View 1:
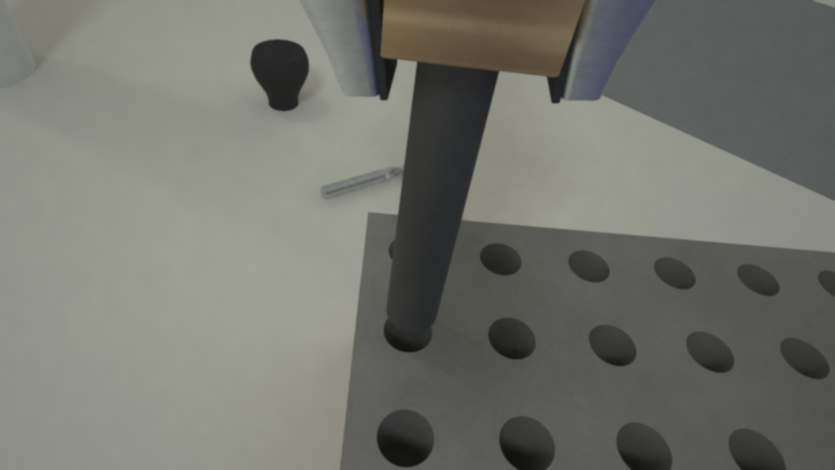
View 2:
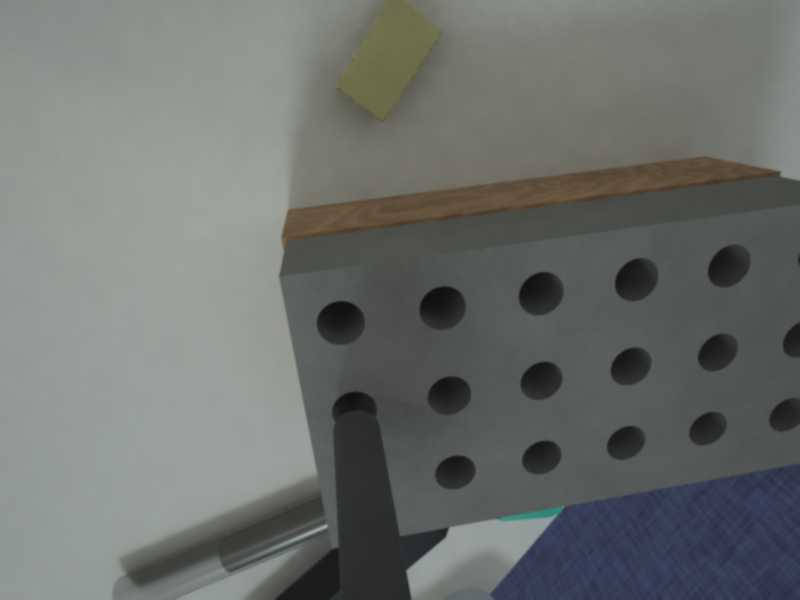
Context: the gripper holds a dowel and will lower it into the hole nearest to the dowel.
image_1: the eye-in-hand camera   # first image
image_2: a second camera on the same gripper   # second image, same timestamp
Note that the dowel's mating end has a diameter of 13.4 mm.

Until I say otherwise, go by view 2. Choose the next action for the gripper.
It's lined up and straight, so guide it straight in.
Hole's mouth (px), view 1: (408, 330)
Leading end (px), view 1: (411, 310)
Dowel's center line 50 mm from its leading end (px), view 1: (440, 158)
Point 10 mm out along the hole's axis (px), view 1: (411, 309)
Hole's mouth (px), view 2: (354, 411)
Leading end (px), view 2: (356, 430)
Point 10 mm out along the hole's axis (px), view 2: (356, 430)
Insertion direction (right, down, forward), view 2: [-0.13, -0.36, 0.92]
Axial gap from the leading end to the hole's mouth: 10 mm
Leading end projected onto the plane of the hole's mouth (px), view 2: (354, 411)
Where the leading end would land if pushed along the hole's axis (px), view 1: (408, 331)
